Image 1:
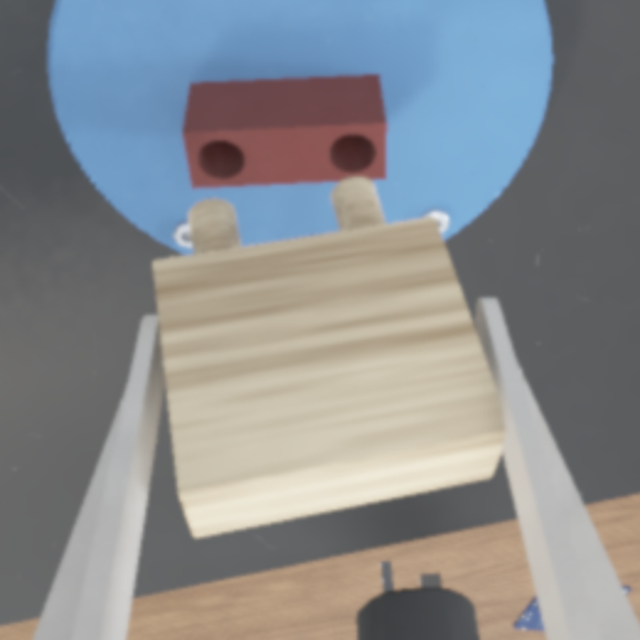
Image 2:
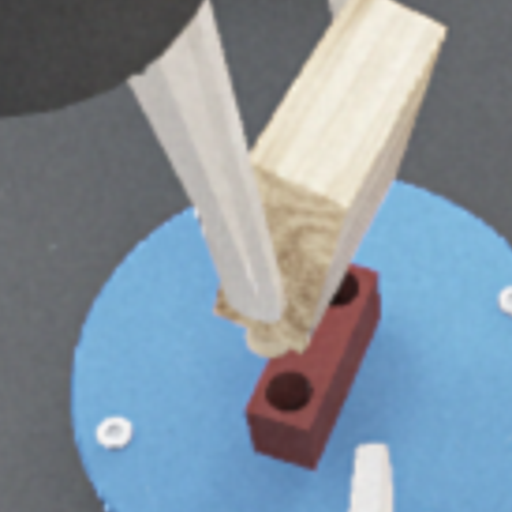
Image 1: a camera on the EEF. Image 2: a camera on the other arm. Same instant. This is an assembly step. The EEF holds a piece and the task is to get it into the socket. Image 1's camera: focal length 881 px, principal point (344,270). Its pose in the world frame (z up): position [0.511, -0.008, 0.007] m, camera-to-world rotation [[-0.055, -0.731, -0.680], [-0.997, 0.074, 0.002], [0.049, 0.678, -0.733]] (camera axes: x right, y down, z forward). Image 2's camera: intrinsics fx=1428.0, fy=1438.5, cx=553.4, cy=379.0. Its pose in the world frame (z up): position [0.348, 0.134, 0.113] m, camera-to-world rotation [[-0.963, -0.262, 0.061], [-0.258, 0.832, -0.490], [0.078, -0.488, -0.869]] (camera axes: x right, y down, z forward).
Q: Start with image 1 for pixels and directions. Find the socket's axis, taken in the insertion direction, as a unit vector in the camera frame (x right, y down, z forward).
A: [-0.05, -0.68, 0.73]
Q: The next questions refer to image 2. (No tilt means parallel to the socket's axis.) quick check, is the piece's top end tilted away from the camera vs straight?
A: yes
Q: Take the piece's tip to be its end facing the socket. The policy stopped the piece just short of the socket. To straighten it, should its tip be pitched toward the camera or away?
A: Its tip should be pitched away from the camera.
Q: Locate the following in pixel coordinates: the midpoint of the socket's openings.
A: (313,338)
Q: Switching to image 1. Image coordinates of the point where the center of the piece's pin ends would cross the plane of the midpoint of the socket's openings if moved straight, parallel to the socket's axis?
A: (282,146)
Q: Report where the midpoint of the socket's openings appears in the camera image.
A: (287,156)
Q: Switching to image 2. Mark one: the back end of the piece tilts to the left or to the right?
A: right
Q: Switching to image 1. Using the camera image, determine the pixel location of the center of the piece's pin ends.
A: (282,200)
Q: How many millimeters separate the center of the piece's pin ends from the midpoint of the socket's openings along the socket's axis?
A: 16.5 mm
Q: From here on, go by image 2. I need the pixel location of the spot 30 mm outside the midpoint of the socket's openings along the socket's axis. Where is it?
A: (302,251)
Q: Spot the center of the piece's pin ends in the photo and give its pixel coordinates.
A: (294,292)
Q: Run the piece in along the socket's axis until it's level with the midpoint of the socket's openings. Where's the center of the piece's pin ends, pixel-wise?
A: (301,338)
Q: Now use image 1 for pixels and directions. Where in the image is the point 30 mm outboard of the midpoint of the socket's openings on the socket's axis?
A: (287,261)
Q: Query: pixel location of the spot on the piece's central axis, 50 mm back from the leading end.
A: (342,460)
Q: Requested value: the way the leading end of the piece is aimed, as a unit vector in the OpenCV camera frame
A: [-0.21, -0.79, 0.57]
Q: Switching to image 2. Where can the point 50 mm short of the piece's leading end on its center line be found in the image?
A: (348,105)
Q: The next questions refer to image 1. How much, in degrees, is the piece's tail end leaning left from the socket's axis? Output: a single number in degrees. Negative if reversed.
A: -10
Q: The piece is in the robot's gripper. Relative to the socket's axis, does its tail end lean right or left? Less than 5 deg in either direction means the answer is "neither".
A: Right
